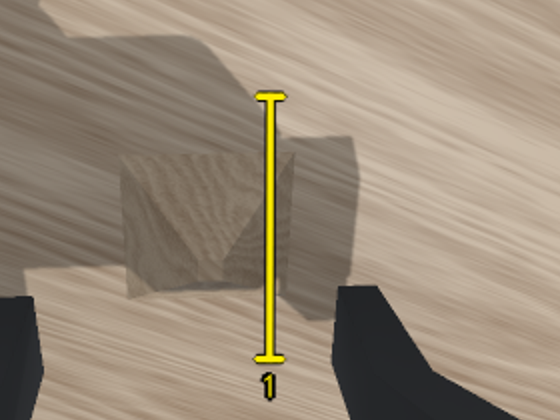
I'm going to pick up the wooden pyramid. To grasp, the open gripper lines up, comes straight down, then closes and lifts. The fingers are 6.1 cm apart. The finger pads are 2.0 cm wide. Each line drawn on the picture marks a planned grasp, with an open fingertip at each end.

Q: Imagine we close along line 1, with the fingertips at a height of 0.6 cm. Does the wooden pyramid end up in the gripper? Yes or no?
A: No
